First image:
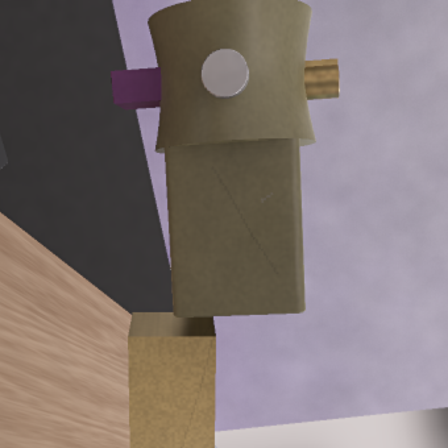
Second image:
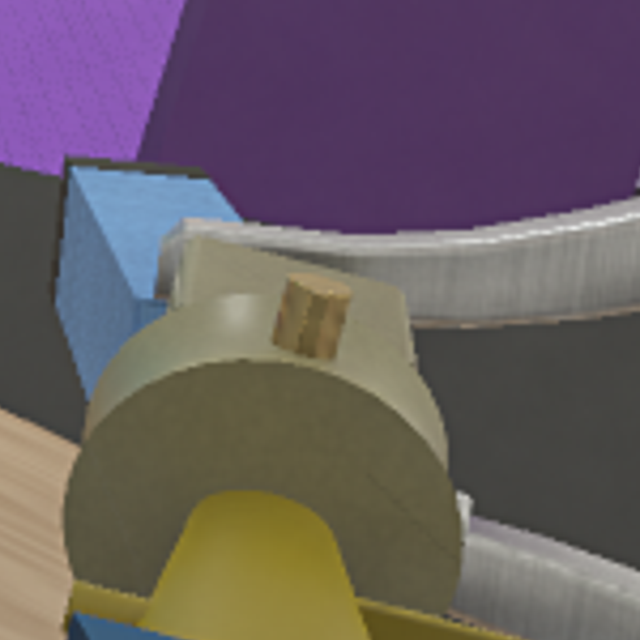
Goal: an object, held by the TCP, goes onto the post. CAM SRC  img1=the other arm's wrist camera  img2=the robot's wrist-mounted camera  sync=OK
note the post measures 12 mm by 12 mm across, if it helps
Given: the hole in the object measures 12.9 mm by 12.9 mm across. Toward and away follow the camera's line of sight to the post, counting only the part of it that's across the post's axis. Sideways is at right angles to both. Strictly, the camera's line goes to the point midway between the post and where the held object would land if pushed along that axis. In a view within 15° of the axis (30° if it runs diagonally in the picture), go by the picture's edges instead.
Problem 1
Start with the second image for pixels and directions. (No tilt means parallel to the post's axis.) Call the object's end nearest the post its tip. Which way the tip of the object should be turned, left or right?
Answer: It should be turned to the left.
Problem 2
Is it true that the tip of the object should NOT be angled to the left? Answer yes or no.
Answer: no
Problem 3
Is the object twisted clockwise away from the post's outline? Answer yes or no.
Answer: Yes
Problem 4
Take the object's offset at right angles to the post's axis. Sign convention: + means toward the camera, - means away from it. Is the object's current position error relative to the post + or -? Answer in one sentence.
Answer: The error is +.
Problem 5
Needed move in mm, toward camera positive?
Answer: -8.8 mm
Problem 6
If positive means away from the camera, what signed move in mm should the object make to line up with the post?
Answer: +8.8 mm
